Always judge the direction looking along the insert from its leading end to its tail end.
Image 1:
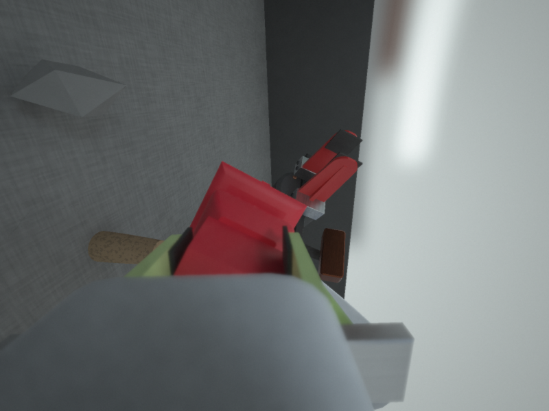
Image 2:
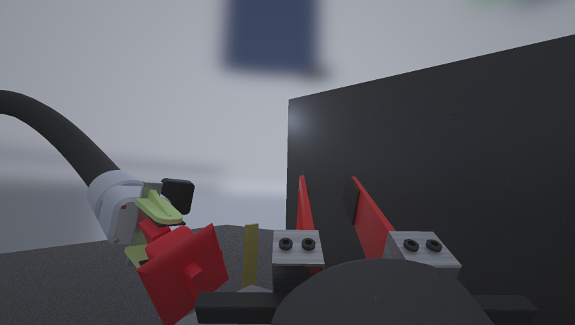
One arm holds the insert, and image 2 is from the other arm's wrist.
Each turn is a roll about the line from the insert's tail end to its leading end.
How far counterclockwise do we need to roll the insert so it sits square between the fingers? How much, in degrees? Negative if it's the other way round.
-29
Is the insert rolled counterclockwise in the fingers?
yes
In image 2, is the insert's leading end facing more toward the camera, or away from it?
toward
